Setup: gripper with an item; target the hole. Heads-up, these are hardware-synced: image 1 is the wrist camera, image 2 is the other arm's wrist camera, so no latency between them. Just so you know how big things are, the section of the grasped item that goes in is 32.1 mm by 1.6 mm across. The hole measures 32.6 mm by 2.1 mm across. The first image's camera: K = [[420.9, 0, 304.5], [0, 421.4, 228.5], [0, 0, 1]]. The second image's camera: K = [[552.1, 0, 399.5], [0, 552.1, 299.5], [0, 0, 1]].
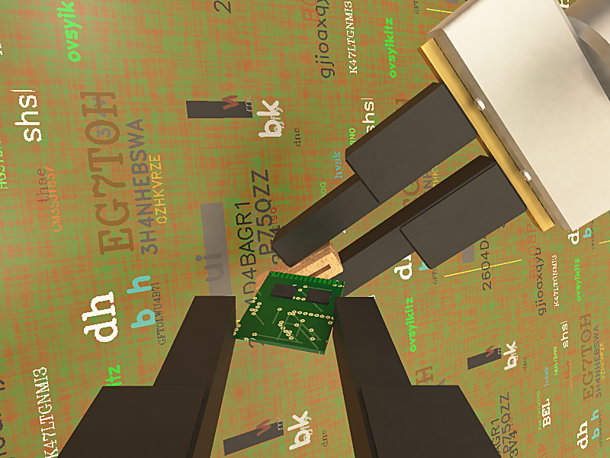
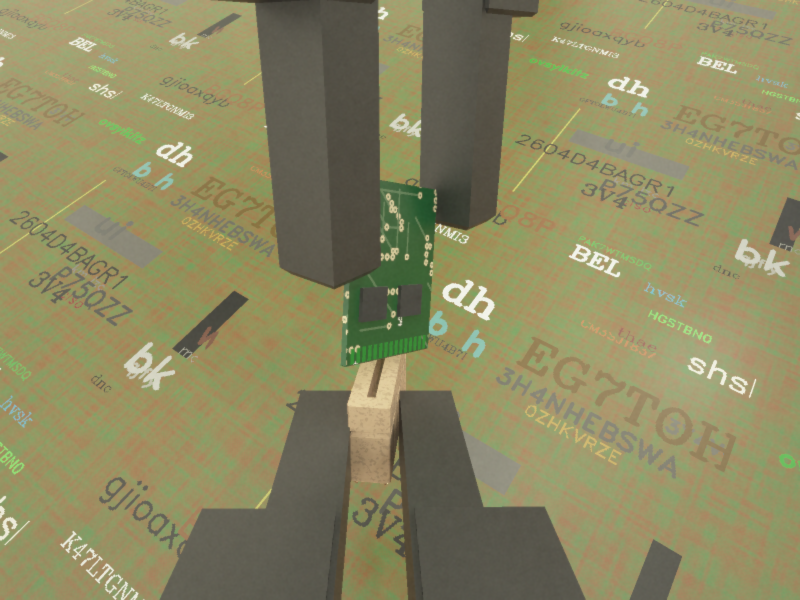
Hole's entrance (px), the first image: (297, 284)
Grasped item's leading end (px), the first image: (307, 277)
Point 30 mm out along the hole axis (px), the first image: (299, 318)
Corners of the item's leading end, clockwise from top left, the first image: (270, 270), (345, 281), (344, 284), (270, 273)
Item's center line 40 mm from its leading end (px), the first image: (278, 340)
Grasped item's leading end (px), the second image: (388, 356)
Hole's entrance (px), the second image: (380, 361)
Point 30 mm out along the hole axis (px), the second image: (379, 253)
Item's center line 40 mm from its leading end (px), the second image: (396, 192)
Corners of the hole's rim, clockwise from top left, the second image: (384, 331), (391, 332), (375, 397), (366, 397)
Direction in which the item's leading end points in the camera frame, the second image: [-0.05, 0.99, 0.12]
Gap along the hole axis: 5.3 mm
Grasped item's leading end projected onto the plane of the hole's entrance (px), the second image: (388, 374)
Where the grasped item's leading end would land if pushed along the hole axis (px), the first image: (306, 272)
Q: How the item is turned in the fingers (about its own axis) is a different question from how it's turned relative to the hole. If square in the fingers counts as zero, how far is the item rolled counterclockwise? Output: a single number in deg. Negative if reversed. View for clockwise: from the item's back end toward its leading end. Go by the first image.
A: 1
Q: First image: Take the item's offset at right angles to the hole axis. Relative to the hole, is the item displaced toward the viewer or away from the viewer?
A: Toward the viewer
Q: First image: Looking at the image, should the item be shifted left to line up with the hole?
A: Yes
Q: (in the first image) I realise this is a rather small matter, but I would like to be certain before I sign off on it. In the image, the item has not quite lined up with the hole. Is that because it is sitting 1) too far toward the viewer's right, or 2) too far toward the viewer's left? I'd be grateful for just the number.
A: 1
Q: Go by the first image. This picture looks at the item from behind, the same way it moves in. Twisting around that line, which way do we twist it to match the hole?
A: Counterclockwise.
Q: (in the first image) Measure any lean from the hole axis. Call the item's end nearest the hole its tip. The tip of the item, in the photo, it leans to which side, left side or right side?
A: right
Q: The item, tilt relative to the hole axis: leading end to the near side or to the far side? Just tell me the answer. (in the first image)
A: Near side
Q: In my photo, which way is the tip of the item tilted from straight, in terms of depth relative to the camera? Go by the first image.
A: Toward the camera
